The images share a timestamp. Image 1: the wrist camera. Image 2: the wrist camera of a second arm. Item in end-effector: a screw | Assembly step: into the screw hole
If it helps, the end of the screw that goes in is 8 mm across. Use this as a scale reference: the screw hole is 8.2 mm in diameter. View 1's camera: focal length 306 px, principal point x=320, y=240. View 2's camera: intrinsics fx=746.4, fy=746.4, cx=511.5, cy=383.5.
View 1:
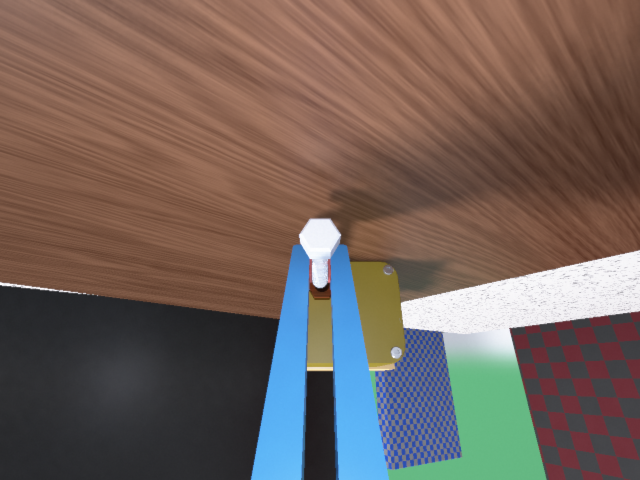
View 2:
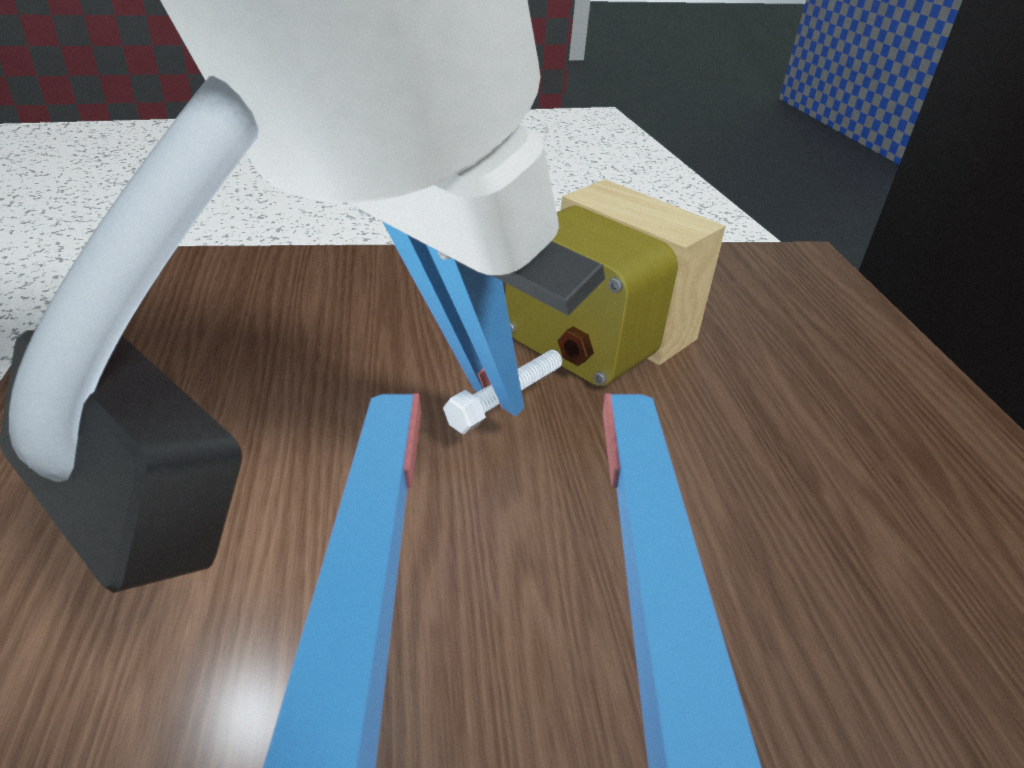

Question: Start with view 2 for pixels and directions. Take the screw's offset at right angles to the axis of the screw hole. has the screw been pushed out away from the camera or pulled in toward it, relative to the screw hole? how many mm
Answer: pulled in toward the camera, 1.5 mm

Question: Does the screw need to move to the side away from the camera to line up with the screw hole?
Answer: Yes

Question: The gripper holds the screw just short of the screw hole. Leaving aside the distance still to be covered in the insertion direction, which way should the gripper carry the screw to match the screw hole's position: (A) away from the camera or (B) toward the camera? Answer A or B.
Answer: A
